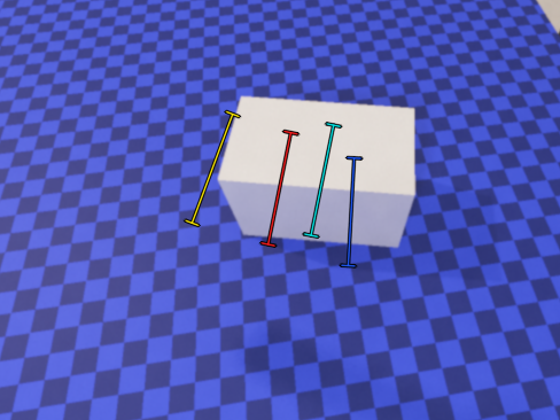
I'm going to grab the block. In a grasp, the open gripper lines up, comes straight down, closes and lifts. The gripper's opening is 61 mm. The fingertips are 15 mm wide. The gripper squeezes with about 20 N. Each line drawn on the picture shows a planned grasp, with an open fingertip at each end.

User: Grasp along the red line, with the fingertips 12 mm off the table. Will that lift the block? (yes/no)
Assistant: yes
